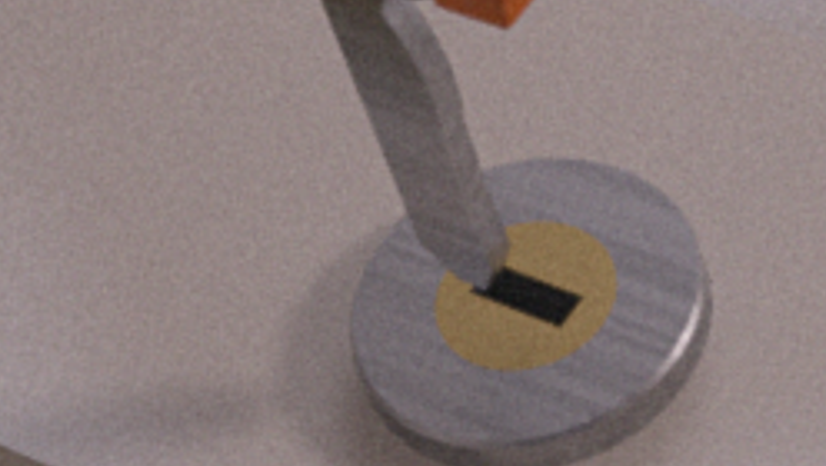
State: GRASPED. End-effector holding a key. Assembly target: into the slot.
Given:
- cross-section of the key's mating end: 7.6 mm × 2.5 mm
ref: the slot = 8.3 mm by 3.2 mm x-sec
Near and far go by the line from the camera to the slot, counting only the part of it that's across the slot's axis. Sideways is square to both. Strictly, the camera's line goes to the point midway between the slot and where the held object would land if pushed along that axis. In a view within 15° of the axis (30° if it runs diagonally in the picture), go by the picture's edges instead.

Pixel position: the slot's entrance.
(526, 294)
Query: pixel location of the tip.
(482, 272)
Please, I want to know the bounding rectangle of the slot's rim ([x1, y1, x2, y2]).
[468, 261, 584, 329]
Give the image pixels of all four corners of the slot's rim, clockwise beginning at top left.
(491, 261), (584, 297), (561, 329), (468, 292)
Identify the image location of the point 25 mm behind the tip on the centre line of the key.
(394, 45)
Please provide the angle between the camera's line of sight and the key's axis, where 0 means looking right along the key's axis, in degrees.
41 degrees
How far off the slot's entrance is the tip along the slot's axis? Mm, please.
7 mm
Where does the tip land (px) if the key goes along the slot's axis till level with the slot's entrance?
(502, 326)
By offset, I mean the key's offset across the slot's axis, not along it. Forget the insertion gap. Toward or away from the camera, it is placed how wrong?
Too much toward the camera
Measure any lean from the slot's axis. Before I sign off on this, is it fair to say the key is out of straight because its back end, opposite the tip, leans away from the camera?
Yes
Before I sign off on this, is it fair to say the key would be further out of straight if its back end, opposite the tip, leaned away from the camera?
Yes
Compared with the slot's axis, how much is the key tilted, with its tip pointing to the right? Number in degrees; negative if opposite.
0
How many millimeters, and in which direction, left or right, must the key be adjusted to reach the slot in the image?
2 mm, right
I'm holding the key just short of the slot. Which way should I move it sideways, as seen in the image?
Right.
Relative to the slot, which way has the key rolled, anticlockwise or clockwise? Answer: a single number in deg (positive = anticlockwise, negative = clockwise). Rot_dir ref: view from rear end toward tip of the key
0
